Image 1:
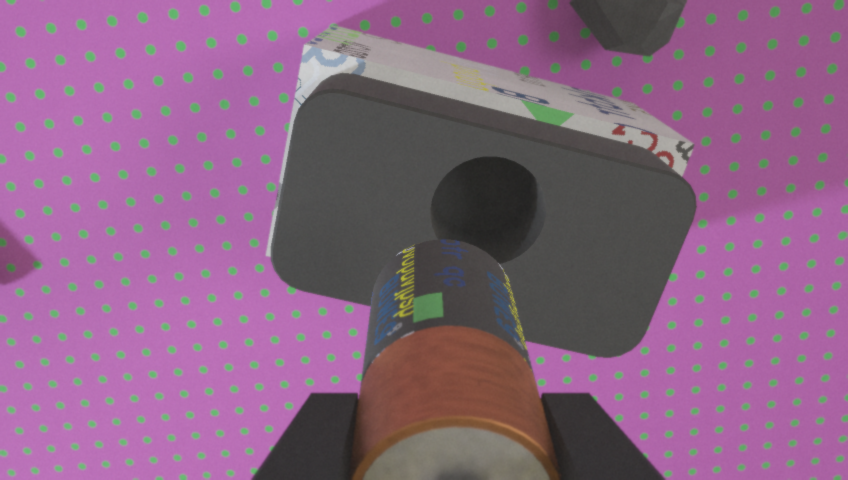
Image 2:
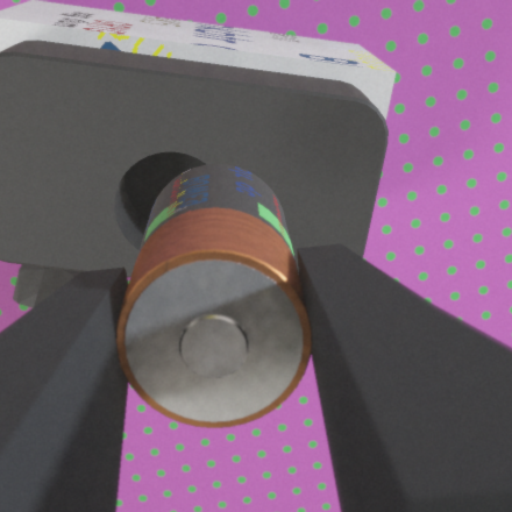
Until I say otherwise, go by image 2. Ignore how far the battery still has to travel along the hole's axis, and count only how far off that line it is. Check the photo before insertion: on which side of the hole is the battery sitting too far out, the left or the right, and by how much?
The right, 10.0 mm
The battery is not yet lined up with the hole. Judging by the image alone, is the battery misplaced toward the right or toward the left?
Toward the right
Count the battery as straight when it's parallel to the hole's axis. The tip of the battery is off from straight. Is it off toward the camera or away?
away
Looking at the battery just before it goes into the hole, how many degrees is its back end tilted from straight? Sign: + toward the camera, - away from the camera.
+2°
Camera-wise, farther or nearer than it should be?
Nearer
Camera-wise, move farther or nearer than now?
Farther
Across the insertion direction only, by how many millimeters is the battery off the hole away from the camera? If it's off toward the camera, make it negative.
-7.5 mm
